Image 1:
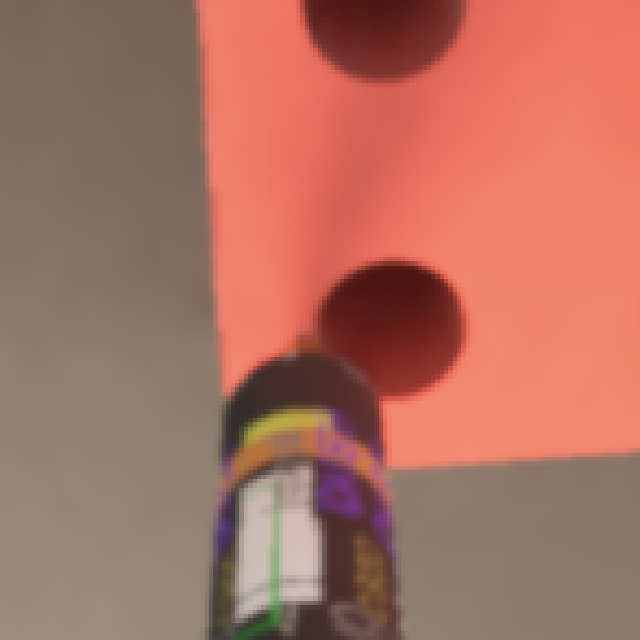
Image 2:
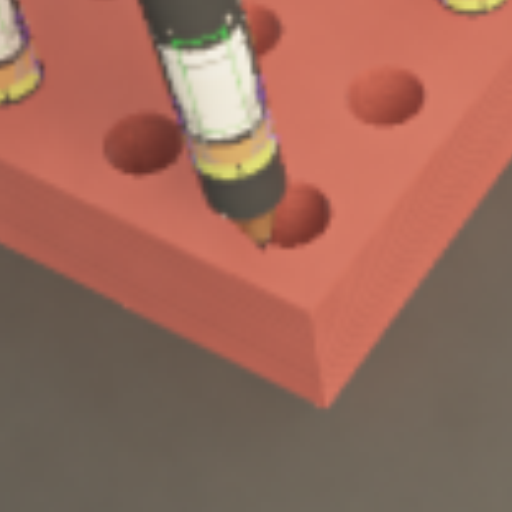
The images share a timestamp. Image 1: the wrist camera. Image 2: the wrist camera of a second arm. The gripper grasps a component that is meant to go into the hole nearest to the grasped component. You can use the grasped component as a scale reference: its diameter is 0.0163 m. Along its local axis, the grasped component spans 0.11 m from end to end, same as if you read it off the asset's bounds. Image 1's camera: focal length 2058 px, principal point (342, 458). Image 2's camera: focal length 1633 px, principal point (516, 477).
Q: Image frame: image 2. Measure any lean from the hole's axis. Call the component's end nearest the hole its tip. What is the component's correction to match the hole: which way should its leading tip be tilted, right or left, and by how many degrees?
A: Left, 3.0 degrees
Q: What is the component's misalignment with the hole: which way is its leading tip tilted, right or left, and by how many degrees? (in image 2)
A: Right, 3.0 degrees
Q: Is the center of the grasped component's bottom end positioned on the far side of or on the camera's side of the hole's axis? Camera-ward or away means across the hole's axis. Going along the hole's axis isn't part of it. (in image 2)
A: camera's side
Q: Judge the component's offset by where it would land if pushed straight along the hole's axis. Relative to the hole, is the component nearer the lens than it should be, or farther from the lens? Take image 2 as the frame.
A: Nearer
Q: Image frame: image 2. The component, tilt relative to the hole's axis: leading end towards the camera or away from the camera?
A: away
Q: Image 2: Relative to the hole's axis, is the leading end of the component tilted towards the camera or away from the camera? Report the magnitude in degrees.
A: away, 3.3°
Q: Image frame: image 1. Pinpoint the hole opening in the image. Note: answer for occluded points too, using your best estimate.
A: (391, 331)
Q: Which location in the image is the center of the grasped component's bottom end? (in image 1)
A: (302, 339)
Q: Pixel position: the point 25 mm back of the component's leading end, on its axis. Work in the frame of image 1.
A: (303, 444)
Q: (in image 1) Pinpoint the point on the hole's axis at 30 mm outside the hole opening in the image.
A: (427, 458)
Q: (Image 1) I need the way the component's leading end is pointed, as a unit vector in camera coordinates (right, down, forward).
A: [-0.02, -0.47, 0.88]
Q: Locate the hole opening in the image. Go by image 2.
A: (289, 213)
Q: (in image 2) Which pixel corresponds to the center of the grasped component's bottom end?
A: (263, 246)
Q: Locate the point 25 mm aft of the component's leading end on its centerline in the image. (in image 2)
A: (240, 170)
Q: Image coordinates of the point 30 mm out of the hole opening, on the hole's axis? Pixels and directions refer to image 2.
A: (272, 111)
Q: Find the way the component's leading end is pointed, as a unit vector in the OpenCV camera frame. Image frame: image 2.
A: [0.03, 0.44, 0.90]
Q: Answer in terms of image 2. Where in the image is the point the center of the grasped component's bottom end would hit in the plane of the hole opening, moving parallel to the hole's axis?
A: (263, 247)
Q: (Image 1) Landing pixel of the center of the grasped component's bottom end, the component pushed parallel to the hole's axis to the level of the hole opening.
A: (302, 338)
